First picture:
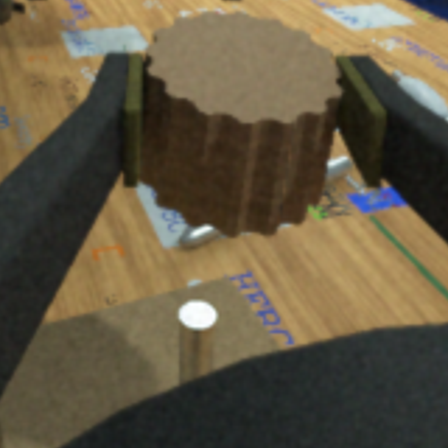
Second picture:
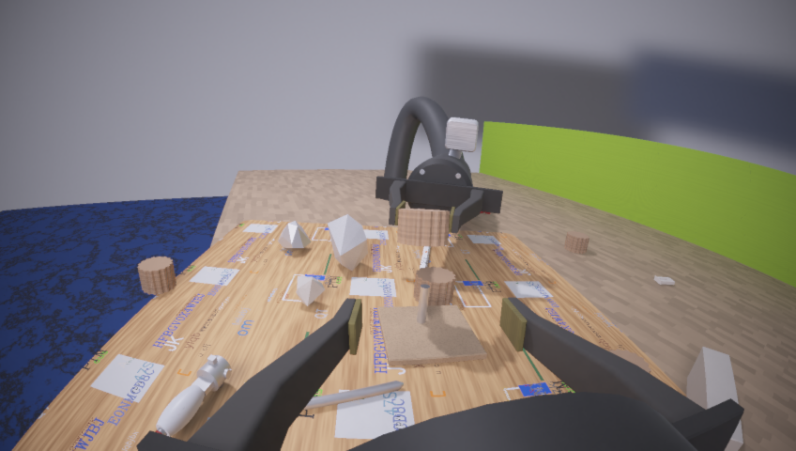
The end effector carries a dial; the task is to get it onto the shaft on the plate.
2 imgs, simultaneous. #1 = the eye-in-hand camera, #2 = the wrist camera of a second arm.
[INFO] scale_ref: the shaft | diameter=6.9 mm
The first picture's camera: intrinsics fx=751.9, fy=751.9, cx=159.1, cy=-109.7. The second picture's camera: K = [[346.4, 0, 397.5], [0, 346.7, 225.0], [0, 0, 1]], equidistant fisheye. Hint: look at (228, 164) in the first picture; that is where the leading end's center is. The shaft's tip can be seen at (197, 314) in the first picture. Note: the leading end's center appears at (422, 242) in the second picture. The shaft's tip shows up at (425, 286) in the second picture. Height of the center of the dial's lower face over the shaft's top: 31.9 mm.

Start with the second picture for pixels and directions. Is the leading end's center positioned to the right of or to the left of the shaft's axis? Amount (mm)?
5 mm left
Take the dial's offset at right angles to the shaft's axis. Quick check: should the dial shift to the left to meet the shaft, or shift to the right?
It should shift to the right.
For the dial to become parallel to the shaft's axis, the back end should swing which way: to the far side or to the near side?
near side
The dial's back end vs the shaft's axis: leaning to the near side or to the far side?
far side
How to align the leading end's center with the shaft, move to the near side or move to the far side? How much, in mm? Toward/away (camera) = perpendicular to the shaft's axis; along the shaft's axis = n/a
1 mm to the near side
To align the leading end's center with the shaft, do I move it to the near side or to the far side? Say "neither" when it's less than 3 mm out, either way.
neither
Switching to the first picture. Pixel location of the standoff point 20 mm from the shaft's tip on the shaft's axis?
(199, 220)
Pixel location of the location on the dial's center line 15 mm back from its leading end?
(238, 97)
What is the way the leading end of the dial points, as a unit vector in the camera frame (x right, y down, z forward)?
[-0.08, 0.94, 0.34]
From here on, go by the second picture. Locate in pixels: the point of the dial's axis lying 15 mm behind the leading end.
(423, 221)
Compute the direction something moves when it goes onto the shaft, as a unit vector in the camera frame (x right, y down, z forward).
[-0.07, 0.96, 0.28]
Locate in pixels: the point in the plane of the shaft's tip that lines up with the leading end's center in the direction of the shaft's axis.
(418, 284)
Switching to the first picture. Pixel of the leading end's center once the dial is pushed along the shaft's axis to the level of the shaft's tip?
(224, 318)
